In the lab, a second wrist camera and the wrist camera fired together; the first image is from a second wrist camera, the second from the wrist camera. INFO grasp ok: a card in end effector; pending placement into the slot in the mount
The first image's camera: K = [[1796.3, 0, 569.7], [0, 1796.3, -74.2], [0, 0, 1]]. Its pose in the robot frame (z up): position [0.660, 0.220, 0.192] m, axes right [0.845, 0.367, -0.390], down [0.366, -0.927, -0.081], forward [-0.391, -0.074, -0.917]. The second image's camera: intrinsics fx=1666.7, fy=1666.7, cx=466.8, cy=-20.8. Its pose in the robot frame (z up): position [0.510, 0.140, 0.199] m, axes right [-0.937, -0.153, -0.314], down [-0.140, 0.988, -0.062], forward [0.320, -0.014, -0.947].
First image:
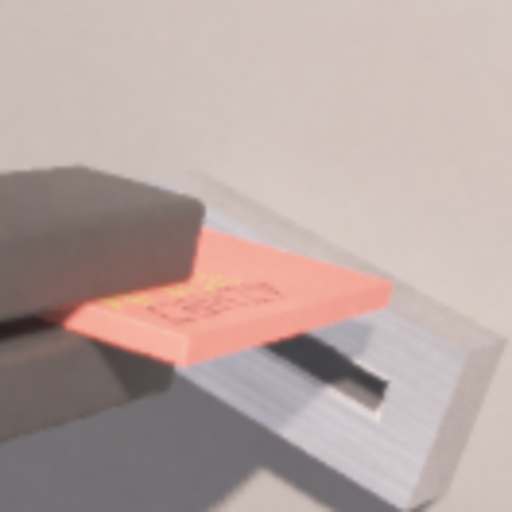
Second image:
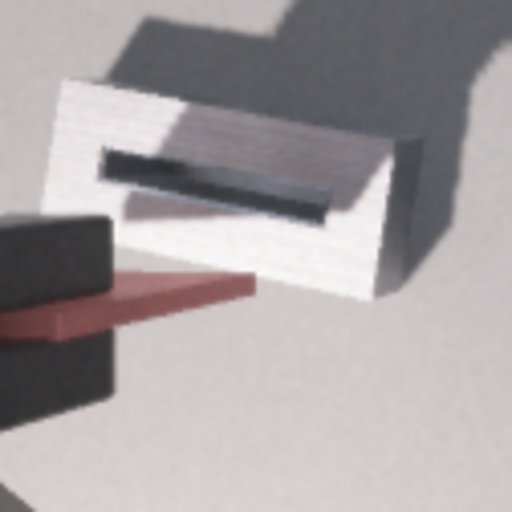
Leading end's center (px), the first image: [271, 259]
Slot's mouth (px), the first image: [272, 335]
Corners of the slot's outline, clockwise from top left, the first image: [175, 261], [386, 383], [374, 414], [164, 291]
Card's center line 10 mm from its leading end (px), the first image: [210, 272]
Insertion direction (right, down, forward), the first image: [0.39, 0.08, 0.92]
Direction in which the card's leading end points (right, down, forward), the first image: [0.35, 0.07, 0.93]
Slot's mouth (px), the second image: [210, 185]
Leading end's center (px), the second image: [146, 282]
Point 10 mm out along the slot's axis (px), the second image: [162, 191]
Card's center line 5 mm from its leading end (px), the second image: [117, 287]
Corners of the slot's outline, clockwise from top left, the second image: [105, 148], [327, 192], [322, 224], [100, 178]
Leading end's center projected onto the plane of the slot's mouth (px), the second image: [185, 273]
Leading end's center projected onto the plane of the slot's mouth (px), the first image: [318, 251]
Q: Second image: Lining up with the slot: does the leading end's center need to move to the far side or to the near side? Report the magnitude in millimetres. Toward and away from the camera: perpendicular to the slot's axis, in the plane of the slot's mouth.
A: Near side, 4.2 mm
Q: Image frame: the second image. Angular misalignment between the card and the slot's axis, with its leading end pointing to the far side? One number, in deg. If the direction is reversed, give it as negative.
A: -2
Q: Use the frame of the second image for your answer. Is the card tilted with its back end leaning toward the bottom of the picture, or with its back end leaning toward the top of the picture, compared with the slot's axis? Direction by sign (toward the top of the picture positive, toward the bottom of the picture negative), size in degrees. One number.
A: 1
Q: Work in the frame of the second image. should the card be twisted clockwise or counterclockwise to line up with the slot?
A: clockwise
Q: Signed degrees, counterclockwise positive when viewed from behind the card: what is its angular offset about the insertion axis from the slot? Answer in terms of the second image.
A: +11
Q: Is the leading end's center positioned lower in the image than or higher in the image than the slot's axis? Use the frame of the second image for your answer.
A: Lower
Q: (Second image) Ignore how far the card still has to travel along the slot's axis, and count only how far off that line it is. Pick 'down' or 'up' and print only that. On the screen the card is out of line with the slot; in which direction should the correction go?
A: up
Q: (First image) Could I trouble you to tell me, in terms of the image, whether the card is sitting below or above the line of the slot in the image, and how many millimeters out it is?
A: Above, 6.7 mm
